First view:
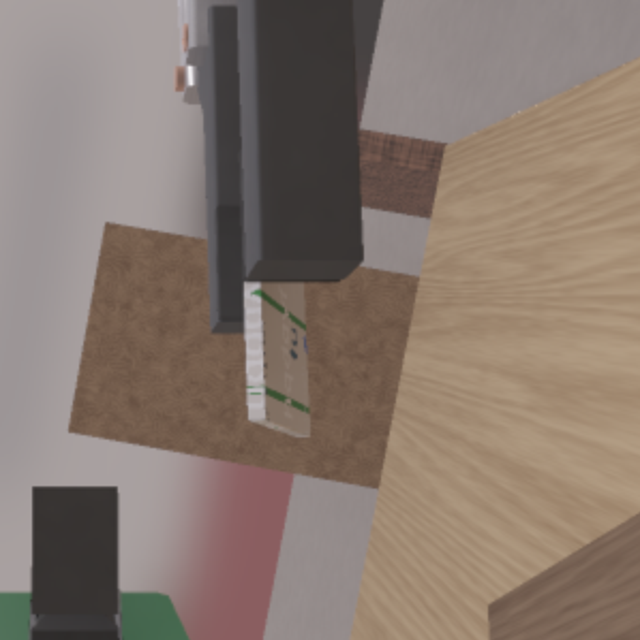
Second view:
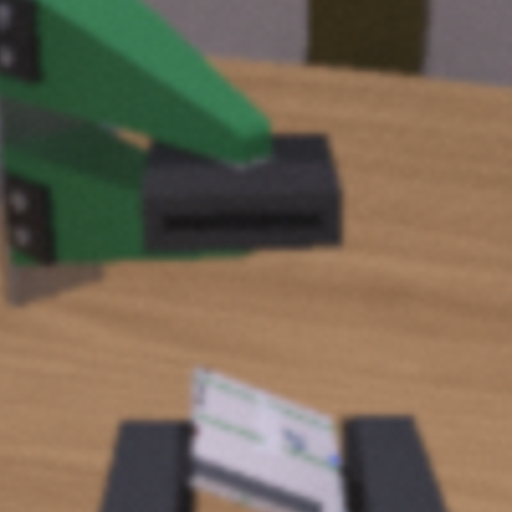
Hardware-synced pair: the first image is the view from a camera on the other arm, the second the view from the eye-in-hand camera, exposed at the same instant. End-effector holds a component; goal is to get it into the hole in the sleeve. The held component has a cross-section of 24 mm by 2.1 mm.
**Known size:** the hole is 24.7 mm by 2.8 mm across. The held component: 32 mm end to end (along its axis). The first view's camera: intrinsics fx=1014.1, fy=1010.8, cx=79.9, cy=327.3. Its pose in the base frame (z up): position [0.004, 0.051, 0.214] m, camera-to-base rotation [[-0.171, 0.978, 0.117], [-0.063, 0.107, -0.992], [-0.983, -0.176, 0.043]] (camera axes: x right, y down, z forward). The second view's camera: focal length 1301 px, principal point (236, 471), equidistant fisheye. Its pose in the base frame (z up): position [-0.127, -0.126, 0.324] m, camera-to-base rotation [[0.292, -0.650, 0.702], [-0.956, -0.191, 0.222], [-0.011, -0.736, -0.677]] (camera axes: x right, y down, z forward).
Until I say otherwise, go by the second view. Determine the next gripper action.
Twist the component 25.4° counterclockwise, as seen from its tail end. Move the component 1.6 mm left and 27.1 mm toward the camera. Then slide it straight in.
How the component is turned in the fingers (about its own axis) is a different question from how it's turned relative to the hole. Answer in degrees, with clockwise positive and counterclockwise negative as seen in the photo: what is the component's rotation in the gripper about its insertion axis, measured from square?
+25.4°
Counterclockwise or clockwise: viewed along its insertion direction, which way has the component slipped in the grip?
It has slipped clockwise in the grip.
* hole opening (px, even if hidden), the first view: (75, 491)
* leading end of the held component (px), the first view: (281, 429)
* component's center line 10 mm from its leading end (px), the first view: (278, 354)
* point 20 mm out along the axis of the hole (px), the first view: (76, 337)
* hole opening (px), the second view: (242, 222)
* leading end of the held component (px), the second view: (263, 397)
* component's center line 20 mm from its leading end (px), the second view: (267, 463)
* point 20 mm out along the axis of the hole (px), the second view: (245, 273)
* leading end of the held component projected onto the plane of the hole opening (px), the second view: (261, 373)
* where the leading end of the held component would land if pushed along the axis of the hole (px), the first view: (284, 492)
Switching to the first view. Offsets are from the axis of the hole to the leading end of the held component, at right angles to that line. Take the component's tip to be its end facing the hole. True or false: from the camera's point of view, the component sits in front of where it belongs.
False
